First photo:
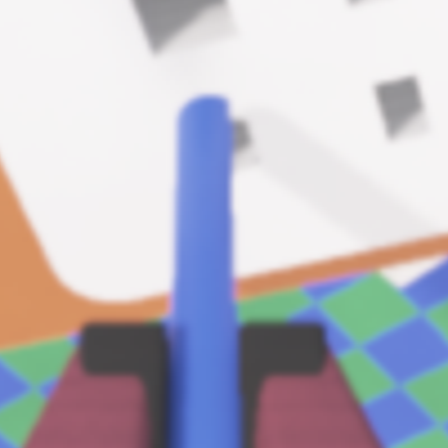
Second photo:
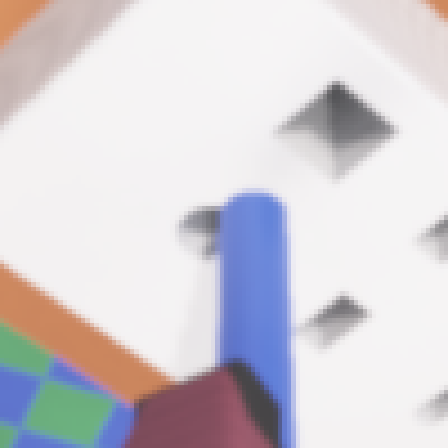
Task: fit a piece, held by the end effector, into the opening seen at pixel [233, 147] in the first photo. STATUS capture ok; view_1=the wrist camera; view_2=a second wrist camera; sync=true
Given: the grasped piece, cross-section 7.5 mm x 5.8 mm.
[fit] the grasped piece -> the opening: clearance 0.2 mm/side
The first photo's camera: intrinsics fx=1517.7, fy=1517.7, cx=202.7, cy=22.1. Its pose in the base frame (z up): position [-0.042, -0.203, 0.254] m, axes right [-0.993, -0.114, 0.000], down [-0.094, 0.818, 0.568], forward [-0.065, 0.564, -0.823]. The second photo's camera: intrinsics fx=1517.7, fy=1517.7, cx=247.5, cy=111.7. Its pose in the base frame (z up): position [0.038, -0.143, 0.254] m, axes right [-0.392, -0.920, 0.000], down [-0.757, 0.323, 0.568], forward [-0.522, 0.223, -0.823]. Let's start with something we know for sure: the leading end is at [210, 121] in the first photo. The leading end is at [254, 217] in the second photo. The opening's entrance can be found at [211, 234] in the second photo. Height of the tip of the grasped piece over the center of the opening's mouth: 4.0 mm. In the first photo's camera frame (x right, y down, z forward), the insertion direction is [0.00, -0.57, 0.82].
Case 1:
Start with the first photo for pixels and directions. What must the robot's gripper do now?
Turn the piece 16° anticlockwise, as seen from its rear end. Move the piece 2.4 mm to the right and 6.8 mm away from the viewer. Then guide it straight in.
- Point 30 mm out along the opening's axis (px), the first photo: [238, 351]
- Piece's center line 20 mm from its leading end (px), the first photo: [211, 254]
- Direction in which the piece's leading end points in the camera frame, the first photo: [0.00, -0.57, 0.82]
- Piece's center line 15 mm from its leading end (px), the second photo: [254, 314]
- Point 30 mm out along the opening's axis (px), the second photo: [205, 438]
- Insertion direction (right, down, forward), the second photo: [0.00, -0.57, 0.82]
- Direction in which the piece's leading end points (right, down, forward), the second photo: [0.00, -0.57, 0.82]
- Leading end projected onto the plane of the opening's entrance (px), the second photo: [254, 194]
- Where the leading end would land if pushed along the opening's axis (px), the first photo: [210, 98]

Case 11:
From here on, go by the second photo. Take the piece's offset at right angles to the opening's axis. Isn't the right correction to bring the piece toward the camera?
No
